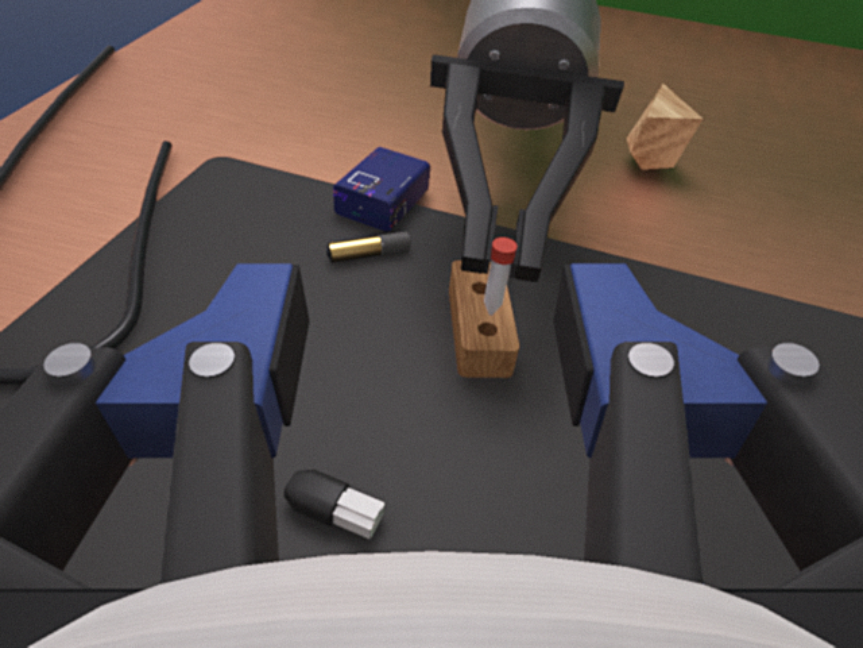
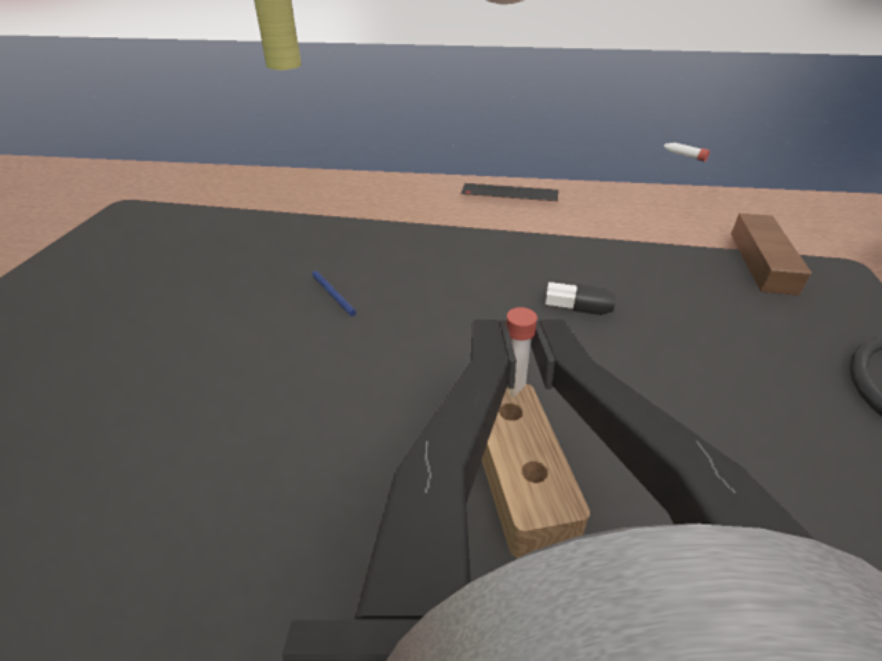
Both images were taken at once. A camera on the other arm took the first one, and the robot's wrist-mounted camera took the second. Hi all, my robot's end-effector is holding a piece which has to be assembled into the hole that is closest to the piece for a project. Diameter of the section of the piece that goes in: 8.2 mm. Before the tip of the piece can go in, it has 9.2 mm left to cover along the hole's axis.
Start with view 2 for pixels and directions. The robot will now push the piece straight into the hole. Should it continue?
Yes. It's lined up and straight, so guide it straight in.
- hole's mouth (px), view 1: (487, 328)
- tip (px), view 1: (490, 314)
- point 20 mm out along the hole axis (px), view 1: (494, 295)
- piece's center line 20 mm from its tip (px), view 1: (497, 279)
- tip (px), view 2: (512, 395)
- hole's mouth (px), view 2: (510, 411)
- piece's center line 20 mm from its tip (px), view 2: (517, 356)
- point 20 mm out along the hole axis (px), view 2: (515, 374)
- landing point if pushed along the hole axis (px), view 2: (510, 411)
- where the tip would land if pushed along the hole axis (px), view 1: (487, 328)

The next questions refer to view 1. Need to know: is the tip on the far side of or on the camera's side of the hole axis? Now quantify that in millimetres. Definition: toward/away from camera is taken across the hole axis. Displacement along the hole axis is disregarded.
0.0 mm
